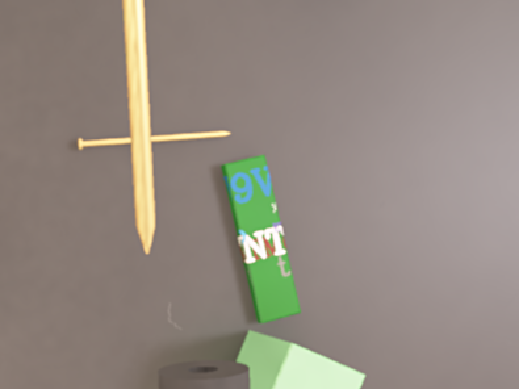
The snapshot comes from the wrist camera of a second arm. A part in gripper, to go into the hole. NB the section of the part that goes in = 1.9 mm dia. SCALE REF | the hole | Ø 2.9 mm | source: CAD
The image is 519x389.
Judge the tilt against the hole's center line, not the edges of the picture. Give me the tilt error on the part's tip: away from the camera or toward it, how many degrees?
Away from the camera, 7°
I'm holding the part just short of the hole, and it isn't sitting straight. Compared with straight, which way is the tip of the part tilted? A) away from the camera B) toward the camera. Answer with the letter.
A
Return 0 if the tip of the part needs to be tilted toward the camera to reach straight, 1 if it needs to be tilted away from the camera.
0
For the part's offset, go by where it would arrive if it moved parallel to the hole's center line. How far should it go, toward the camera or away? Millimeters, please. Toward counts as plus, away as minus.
+3.9 mm
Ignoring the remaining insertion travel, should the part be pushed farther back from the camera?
No.
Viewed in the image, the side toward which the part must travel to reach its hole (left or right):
Right
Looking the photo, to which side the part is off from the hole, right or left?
Left
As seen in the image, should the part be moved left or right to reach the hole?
Right
